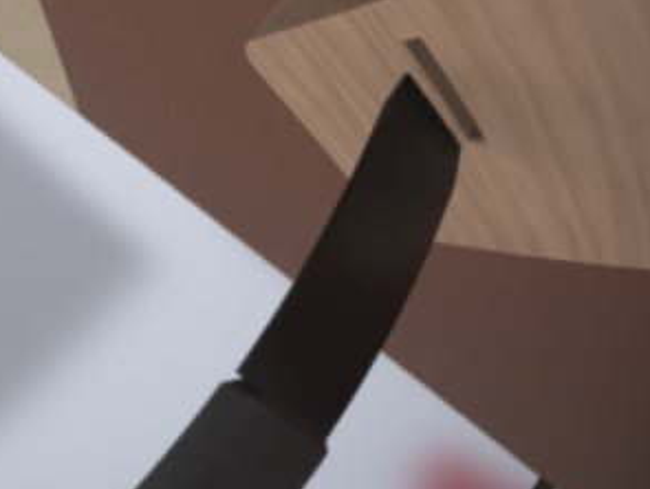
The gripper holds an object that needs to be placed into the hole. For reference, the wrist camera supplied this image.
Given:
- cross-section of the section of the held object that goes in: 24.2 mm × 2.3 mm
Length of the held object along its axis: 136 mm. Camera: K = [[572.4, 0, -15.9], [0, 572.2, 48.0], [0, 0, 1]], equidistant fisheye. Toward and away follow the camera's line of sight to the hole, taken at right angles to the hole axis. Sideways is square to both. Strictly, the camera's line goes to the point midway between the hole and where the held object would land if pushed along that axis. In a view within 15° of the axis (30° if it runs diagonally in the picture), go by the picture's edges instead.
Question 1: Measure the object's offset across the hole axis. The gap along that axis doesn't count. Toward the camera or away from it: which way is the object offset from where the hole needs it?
Away
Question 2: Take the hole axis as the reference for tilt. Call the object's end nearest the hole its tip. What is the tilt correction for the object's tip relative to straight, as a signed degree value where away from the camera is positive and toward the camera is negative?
-4°
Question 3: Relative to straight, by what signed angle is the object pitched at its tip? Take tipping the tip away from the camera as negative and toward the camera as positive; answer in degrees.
-4°
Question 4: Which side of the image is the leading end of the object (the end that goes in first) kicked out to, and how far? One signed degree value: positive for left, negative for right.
6°
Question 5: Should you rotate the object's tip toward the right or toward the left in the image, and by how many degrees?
Toward the right, 6°
